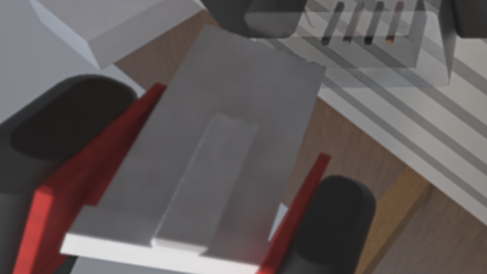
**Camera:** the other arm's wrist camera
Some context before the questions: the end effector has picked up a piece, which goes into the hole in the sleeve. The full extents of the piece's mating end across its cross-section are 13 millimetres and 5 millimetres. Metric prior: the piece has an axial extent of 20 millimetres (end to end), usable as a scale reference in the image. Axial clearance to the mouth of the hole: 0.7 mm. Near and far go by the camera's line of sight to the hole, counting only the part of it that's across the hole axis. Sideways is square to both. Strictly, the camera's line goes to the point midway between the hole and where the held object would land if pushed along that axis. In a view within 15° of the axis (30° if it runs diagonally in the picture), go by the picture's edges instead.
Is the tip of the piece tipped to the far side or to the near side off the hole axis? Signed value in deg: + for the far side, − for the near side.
-4.8
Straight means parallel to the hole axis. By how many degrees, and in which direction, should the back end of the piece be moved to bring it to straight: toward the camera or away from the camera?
4.8°, toward the camera
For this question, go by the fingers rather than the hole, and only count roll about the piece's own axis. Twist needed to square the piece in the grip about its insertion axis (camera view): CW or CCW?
CCW
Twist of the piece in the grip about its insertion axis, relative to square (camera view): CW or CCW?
CW
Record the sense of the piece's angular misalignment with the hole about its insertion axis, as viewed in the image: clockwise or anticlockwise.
clockwise
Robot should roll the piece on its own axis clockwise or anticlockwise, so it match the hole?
anticlockwise
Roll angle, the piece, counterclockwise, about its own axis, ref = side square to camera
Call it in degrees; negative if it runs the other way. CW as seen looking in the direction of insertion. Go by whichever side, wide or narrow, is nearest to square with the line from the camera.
-4.9
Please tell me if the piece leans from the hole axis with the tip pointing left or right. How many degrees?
Left, 3.2 degrees
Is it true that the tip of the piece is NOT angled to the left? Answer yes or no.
no
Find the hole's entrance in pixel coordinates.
(353,52)
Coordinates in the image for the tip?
(262,55)
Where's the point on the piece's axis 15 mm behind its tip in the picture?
(199,193)
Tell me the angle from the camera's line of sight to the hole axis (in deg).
51.3 degrees
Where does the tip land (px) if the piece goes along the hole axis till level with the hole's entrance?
(265,50)
